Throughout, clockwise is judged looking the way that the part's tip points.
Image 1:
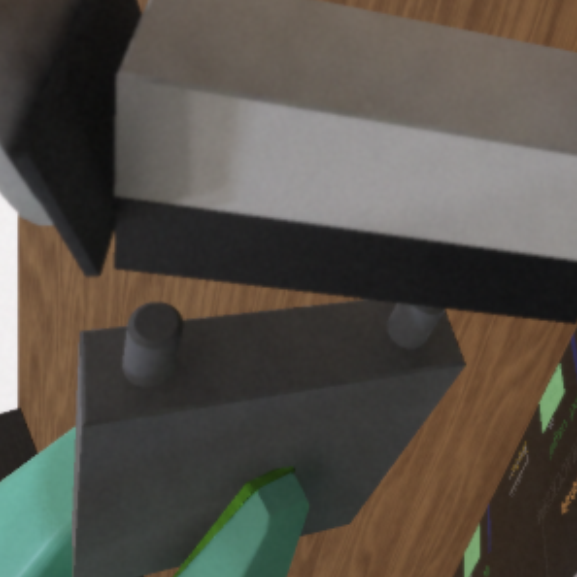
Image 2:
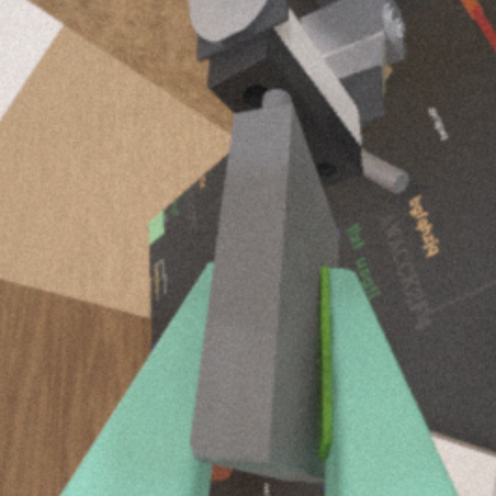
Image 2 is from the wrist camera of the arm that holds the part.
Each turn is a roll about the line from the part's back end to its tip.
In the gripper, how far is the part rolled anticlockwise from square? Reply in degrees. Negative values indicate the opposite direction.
18
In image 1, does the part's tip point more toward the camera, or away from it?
Toward
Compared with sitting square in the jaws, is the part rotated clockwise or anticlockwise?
Anticlockwise
